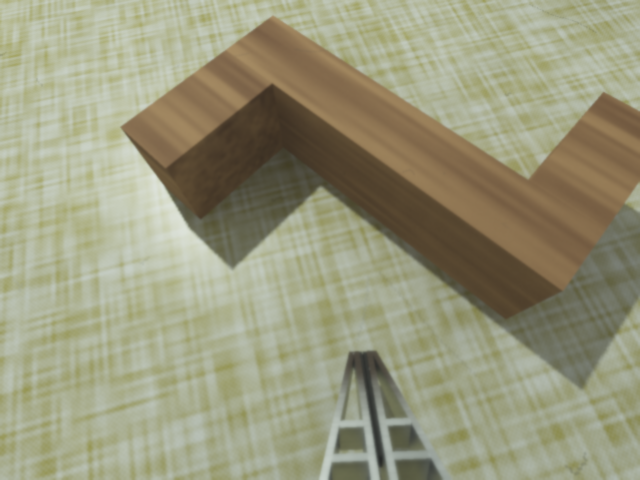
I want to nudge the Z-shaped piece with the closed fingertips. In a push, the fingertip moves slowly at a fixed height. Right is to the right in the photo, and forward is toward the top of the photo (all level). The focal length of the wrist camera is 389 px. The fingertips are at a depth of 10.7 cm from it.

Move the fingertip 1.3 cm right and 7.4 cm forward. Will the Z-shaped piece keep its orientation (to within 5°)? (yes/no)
no

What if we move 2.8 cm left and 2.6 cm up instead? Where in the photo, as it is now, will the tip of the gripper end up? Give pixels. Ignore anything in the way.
[241, 342]

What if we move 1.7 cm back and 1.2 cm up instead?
[370, 424]

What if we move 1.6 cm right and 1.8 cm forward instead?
[412, 292]
